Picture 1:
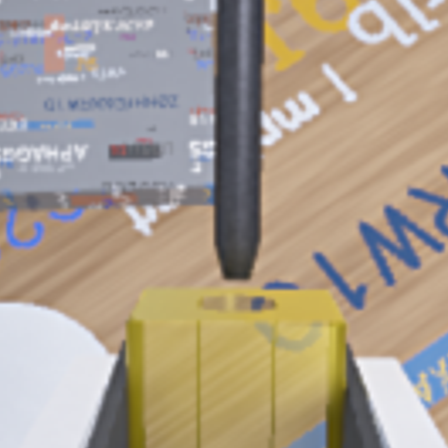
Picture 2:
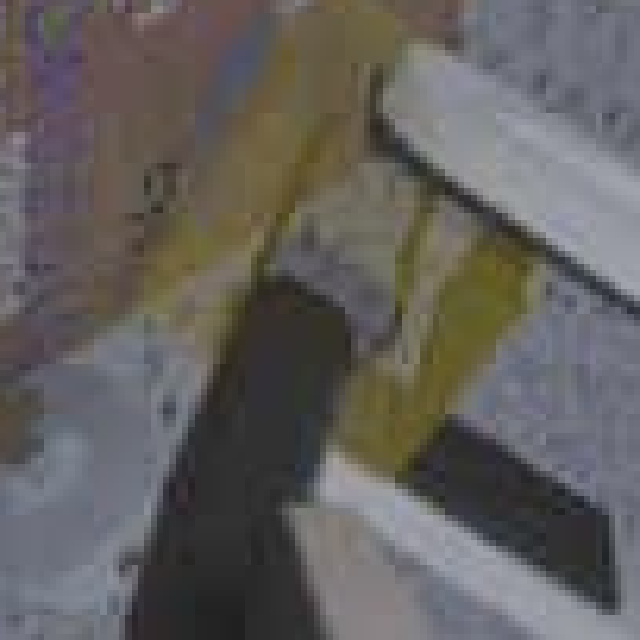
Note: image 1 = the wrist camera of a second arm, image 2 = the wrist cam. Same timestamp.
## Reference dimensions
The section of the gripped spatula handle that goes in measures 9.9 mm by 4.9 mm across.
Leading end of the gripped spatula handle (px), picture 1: [236, 278]
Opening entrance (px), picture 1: [237, 303]
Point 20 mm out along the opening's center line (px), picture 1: [239, 109]
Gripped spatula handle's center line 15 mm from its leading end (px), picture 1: [238, 134]
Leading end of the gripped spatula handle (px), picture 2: [308, 305]
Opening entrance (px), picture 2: [325, 302]
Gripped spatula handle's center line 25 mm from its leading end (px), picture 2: [263, 427]
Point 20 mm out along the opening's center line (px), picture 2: [293, 396]
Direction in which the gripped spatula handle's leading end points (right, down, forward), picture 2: [0.20, -0.46, 0.87]
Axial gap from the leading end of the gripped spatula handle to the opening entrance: 2.5 mm
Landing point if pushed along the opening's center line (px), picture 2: [311, 294]
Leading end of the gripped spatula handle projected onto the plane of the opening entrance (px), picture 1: [236, 301]
